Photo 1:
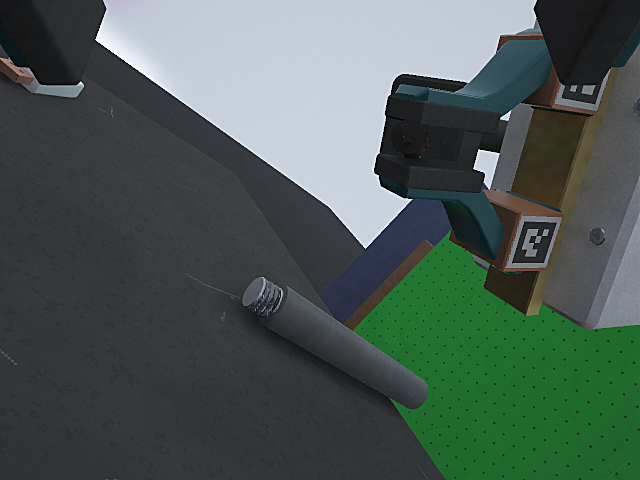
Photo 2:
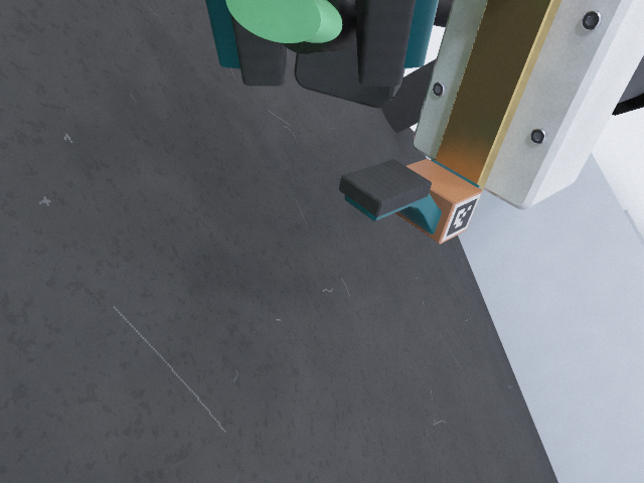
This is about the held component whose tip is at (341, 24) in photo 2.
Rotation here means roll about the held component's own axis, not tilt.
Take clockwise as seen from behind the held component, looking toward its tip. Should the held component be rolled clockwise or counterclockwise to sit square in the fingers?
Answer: Counterclockwise

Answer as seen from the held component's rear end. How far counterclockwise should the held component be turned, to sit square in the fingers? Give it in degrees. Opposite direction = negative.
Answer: +18

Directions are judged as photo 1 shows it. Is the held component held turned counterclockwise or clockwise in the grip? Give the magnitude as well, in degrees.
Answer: 18 degrees counterclockwise

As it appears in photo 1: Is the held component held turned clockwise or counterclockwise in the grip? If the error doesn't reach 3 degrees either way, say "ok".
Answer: Counterclockwise
